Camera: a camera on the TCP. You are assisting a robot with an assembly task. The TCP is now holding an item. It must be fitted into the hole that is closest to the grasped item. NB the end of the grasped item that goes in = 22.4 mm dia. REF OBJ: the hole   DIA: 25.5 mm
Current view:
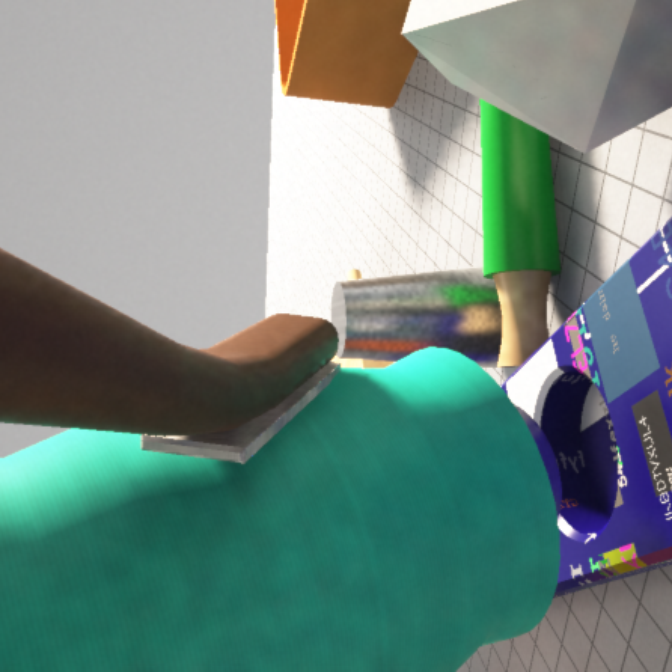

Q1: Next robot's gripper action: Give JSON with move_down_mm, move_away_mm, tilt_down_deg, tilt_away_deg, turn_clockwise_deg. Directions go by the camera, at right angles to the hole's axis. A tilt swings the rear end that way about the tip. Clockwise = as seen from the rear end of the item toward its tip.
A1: {"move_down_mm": -1.6, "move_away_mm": 3.2, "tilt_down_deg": -11, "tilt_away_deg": 14, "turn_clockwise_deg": 0}

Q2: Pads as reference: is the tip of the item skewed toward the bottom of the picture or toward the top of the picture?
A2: up
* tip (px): (510, 470)
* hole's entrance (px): (570, 452)
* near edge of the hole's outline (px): (613, 446)
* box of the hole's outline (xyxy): [534, 371, 614, 535]
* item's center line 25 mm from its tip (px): (356, 531)
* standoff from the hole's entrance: 12.1 mm
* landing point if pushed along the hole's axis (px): (581, 461)
